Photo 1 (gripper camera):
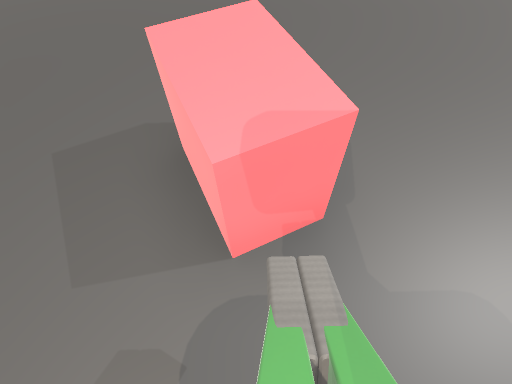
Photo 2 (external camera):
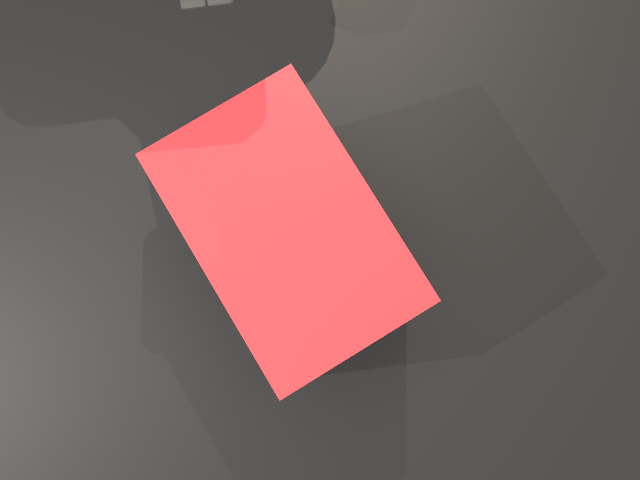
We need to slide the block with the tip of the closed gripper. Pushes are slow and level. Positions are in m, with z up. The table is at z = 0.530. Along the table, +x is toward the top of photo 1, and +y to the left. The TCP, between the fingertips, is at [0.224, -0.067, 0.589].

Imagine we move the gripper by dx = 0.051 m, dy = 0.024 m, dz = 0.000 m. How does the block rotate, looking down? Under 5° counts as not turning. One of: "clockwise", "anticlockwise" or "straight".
clockwise

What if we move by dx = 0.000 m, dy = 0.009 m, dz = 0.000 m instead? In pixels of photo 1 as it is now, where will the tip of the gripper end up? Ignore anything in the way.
[264, 279]

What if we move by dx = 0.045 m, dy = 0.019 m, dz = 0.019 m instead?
[229, 118]

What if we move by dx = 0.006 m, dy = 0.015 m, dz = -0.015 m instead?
[244, 277]

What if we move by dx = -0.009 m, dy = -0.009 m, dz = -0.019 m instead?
[321, 324]

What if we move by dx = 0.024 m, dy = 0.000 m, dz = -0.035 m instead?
[284, 249]

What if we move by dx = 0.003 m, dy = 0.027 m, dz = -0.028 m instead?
[214, 294]

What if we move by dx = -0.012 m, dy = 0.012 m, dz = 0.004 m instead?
[250, 321]
